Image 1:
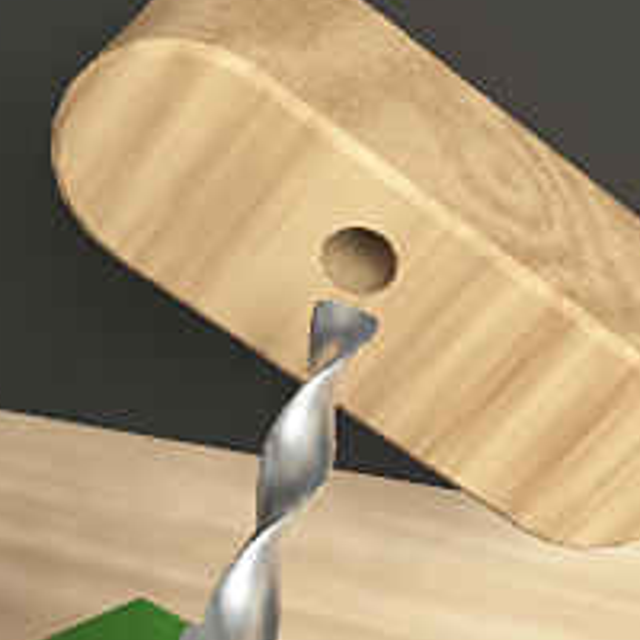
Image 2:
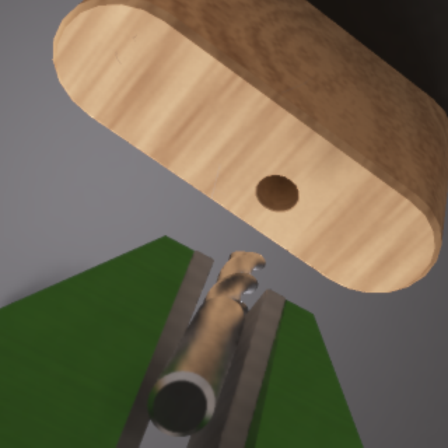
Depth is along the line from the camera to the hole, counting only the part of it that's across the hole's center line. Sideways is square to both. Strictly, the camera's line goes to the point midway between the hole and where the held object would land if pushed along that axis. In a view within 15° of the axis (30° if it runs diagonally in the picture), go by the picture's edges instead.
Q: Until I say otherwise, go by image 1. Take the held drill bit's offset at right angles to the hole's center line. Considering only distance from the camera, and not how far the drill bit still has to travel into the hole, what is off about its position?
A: It is too close to the camera
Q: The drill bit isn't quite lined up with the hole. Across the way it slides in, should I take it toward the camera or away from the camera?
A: away
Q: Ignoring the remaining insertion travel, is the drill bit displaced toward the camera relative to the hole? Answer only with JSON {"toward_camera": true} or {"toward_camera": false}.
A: {"toward_camera": true}
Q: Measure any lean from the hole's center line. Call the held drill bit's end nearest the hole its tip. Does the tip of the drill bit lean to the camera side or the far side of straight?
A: It leans to the camera side, by 29°.
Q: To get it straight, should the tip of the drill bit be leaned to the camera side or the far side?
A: Lean it 29° to the far side.
